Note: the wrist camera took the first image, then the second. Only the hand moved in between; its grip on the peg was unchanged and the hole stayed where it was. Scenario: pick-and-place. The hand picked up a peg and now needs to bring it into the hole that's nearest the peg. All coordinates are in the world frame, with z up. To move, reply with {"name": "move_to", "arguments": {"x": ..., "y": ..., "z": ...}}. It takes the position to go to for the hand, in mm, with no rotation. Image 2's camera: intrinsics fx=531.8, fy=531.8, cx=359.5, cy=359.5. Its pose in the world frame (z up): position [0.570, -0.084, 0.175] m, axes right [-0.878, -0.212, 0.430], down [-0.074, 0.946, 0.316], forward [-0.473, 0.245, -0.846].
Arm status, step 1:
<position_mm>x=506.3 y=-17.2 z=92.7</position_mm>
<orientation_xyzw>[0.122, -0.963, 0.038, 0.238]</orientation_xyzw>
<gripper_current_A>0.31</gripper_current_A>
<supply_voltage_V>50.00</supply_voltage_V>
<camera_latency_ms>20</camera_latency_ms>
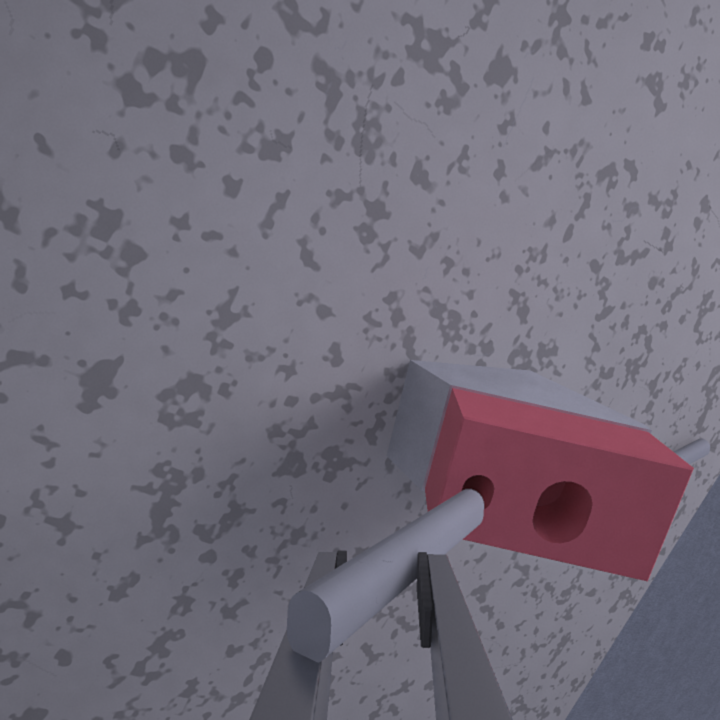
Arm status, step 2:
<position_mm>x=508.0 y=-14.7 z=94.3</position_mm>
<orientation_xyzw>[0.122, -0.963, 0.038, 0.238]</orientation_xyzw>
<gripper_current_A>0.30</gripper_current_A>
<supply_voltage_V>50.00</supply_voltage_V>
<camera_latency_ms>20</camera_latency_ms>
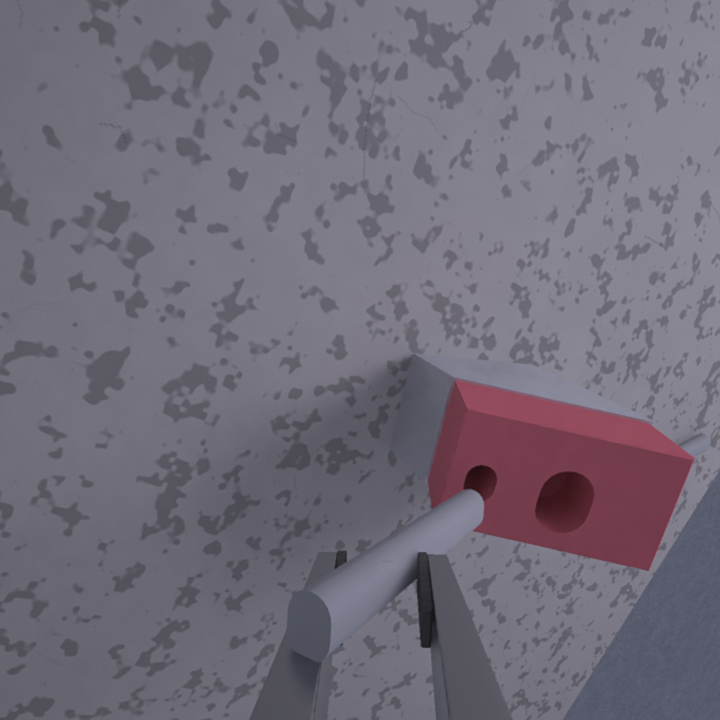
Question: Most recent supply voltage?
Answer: 50.00 V
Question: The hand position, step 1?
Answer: x=506.3 y=-17.2 z=92.7
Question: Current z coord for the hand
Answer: 94.3 mm
